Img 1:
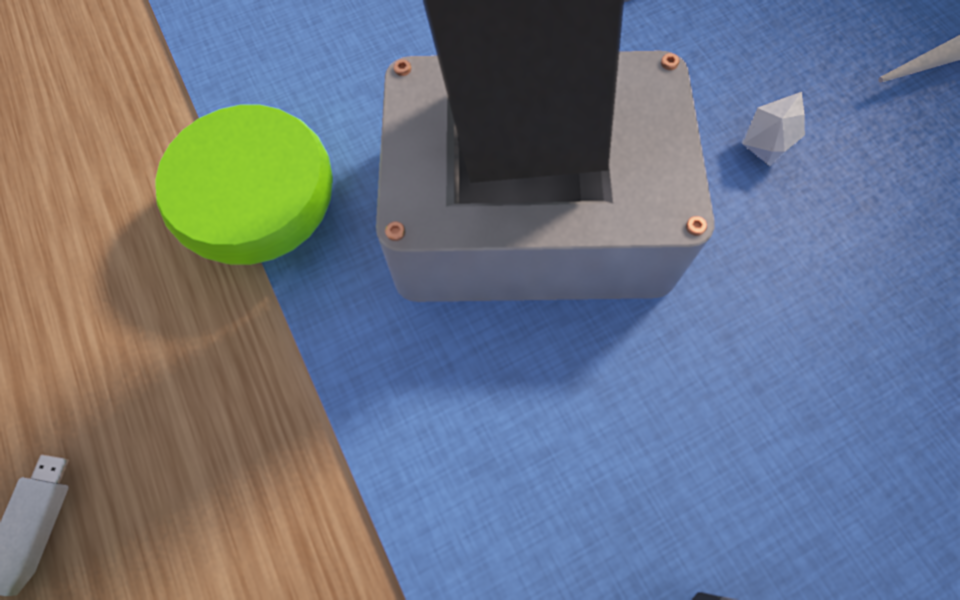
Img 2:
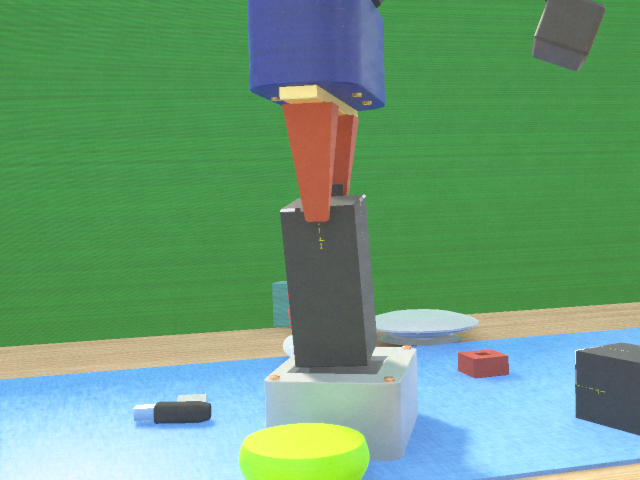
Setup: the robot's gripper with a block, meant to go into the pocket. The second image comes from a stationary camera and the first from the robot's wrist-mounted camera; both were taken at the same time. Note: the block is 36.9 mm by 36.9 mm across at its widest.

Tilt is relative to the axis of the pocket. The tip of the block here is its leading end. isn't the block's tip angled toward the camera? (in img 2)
no

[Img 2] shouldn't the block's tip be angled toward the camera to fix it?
yes

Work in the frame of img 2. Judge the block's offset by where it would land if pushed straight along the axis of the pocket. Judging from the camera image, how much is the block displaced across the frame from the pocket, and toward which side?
1 mm toward the left

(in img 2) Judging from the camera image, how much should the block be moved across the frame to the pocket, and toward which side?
1 mm toward the right

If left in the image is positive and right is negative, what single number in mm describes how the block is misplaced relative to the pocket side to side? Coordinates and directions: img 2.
+1 mm

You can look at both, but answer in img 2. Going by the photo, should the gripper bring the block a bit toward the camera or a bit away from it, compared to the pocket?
A bit toward the camera, 3 mm.

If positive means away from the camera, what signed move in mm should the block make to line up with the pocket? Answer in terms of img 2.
-3 mm

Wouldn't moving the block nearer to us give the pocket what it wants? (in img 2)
Yes

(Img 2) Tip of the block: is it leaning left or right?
Right.

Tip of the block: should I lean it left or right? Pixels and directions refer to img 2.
Left.
